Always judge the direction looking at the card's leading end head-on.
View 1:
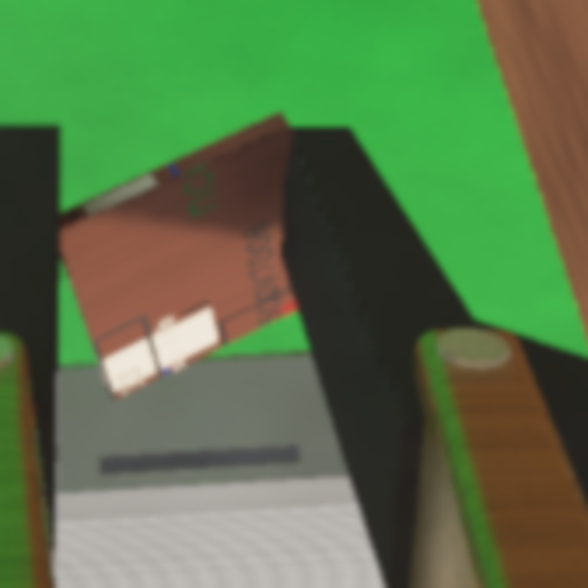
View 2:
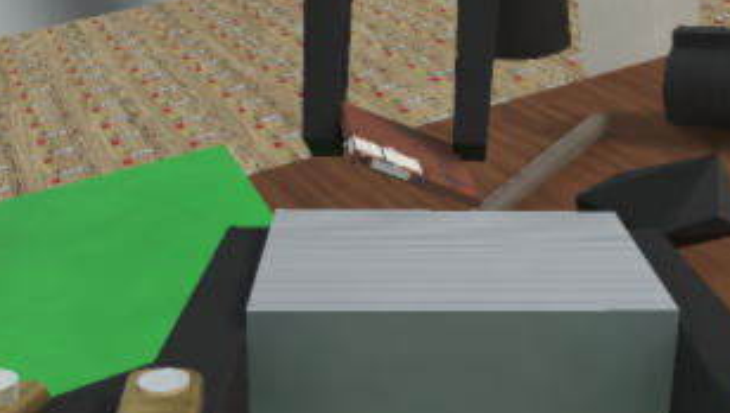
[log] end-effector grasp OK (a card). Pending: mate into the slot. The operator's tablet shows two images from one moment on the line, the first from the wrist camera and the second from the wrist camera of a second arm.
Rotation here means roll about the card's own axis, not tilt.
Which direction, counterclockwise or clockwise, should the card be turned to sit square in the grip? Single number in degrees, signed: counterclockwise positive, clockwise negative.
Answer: 23

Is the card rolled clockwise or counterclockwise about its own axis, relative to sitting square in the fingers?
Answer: clockwise
